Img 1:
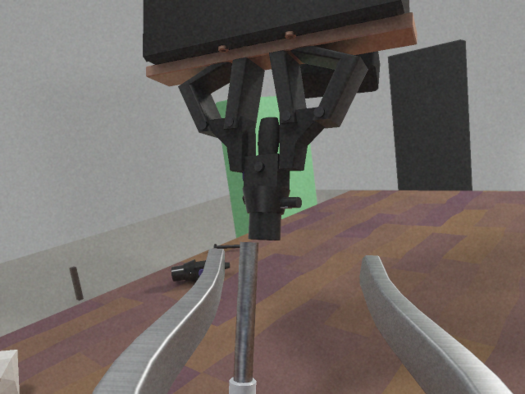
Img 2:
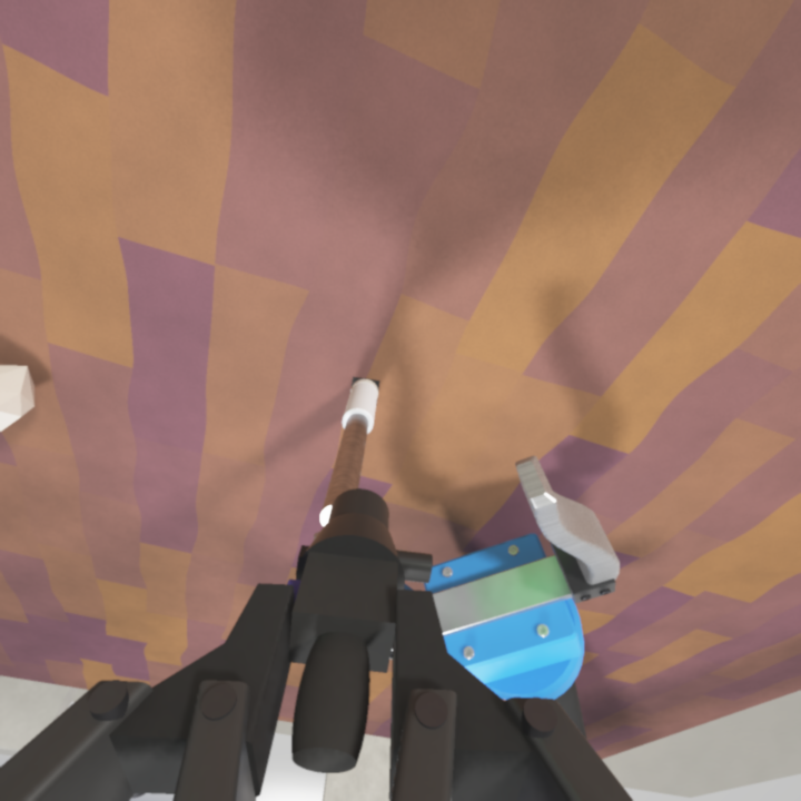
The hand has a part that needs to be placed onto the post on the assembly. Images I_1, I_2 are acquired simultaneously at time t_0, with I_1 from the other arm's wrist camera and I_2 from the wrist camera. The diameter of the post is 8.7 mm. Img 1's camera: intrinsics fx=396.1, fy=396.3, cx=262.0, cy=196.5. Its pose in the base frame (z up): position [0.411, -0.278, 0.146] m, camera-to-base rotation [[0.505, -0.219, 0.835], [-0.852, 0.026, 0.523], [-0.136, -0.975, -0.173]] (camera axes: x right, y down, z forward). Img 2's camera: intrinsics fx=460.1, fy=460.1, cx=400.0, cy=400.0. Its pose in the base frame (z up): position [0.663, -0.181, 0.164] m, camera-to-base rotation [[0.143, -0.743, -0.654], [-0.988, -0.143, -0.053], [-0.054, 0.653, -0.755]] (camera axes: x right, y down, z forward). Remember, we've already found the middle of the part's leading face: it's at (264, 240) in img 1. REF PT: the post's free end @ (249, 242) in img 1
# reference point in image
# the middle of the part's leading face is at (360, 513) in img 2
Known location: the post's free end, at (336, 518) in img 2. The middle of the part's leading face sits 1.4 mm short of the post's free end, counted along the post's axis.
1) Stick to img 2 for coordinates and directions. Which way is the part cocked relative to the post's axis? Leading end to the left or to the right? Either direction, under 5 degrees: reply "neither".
neither

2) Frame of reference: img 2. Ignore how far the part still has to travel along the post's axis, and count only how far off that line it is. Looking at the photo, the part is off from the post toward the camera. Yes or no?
Yes

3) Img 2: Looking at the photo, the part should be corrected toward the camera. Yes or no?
No

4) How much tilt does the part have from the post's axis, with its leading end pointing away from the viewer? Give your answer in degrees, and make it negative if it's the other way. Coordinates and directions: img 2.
0
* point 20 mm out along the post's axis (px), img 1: (251, 199)
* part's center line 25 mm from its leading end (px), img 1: (266, 187)
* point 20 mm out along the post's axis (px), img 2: (324, 573)
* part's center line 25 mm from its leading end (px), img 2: (349, 584)
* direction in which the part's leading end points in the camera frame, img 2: [0.00, -0.36, 0.93]
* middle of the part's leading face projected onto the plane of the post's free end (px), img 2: (360, 510)
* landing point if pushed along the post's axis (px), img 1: (264, 242)
